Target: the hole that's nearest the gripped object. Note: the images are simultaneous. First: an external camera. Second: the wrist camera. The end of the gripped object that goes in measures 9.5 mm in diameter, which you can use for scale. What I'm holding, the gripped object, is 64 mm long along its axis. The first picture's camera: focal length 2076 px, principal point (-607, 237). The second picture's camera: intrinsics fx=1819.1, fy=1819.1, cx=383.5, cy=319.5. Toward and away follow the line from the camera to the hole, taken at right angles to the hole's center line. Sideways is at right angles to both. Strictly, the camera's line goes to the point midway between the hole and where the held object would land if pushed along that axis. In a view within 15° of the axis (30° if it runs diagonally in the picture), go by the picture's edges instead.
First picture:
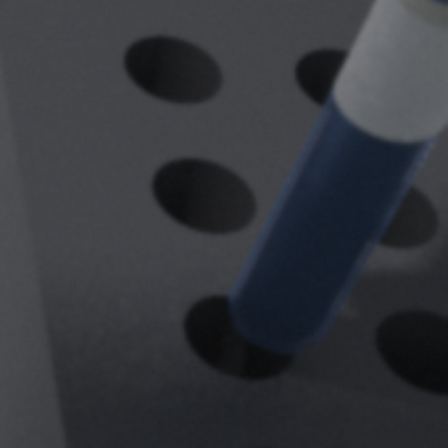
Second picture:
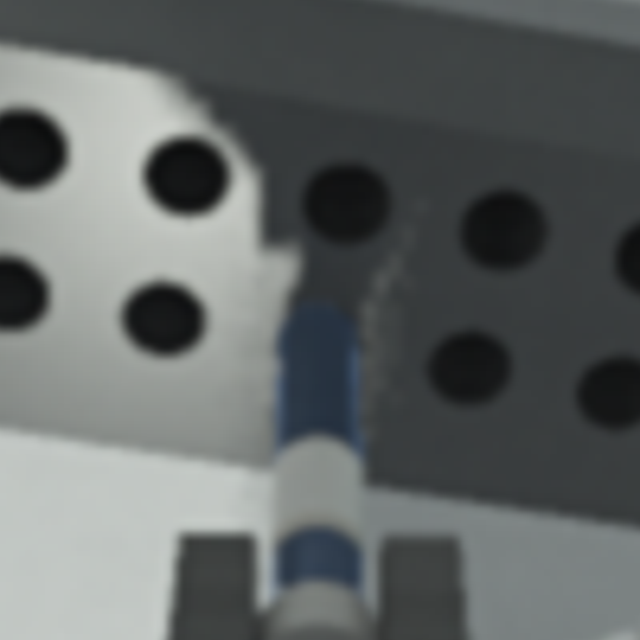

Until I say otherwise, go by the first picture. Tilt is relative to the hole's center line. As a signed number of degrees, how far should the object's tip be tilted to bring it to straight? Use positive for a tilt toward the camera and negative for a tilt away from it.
+2°

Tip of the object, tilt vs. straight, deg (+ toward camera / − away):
-2°

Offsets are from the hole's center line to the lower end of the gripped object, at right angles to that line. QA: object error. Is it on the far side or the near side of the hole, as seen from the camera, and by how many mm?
Far side, 2.0 mm

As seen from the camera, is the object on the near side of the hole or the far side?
far

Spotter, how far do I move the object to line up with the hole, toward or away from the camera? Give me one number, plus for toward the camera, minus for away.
+2.0 mm

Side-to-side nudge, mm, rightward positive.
-2.1 mm
